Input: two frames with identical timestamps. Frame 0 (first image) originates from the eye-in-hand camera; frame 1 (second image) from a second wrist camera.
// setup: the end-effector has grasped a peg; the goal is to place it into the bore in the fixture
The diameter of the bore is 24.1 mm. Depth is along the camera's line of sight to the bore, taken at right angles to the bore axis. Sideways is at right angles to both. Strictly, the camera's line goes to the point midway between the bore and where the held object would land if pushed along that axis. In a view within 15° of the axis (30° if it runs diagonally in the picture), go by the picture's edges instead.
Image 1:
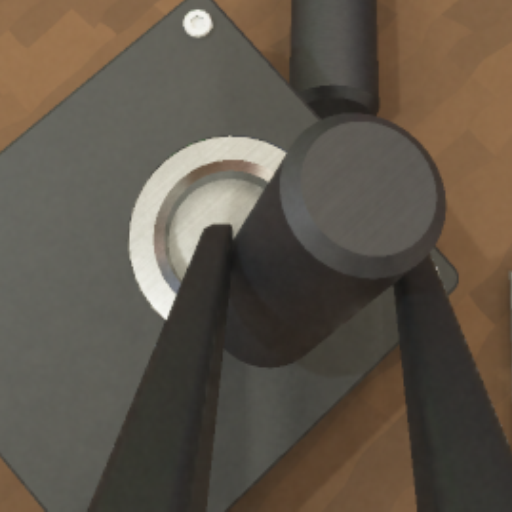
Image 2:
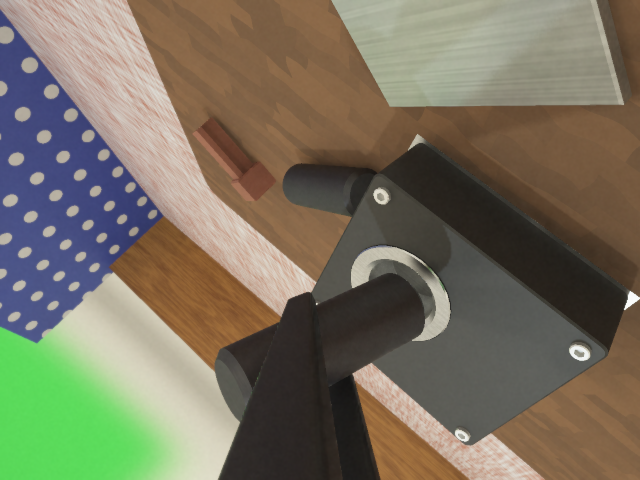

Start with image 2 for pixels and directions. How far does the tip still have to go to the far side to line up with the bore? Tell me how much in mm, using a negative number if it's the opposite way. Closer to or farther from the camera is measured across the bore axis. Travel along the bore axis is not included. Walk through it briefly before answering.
Tip at (404, 303), bore at (396, 295)
Gap along the axis ≈ 12.2 mm
Pushed straight in, it lands at (423, 281)
Its miss has a component of 27.7 px to the near side
Scale that way ≈ 2.21 px/mm
Offset = 27.7 / 2.21 = 12.5 mm
So: 12.5
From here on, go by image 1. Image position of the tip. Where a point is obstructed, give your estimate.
(264, 306)
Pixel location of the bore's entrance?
(231, 236)
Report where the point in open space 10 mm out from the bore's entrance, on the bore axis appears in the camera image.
(232, 234)
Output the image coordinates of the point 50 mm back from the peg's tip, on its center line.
(351, 207)
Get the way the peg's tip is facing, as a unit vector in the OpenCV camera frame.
[-0.25, 0.46, 0.85]
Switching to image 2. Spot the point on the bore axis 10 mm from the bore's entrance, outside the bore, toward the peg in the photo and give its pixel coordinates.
(381, 312)
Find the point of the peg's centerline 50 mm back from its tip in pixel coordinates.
(256, 378)
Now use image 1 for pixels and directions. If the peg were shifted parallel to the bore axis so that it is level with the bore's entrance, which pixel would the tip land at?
(261, 304)
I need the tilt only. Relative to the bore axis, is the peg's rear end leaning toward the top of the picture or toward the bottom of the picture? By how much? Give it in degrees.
up, 15°
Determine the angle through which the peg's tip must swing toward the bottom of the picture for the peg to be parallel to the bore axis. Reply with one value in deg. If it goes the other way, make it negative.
-15
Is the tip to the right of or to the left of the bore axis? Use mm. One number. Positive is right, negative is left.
5.5
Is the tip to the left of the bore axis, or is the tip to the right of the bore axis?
right
